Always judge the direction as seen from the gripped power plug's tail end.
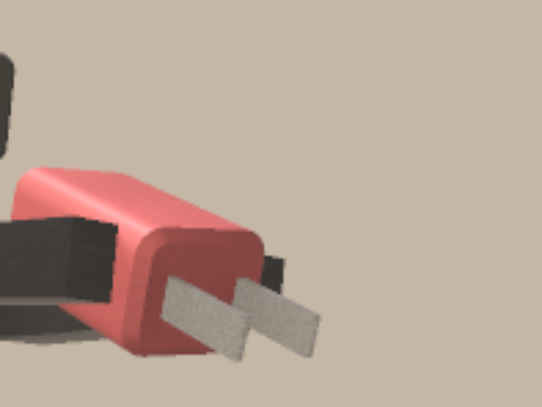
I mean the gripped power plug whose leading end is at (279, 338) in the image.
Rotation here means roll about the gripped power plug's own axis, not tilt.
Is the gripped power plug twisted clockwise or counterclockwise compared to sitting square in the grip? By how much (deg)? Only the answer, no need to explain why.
Clockwise, 8°
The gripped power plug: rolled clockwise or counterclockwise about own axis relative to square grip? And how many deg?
Clockwise, 8°
